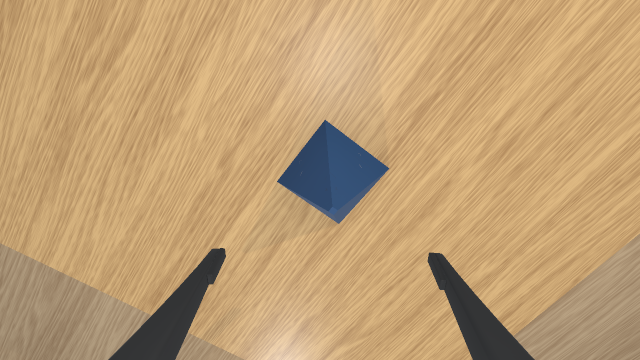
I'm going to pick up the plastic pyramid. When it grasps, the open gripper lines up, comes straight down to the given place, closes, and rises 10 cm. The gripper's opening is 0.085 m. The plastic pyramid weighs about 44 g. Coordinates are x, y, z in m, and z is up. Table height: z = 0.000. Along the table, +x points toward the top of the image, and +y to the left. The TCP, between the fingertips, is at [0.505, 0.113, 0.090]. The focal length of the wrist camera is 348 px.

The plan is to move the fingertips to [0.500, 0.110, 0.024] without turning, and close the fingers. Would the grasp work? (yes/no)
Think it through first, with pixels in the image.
Open fingertips: [261, 196] and [402, 198]
Their height above the table: 0.024 m
Way in: clear.
The fingers overlap it by 0.025 m from their tips.
They meet a corner or a slope.
That's too steep for friction to hold.
Answer: no
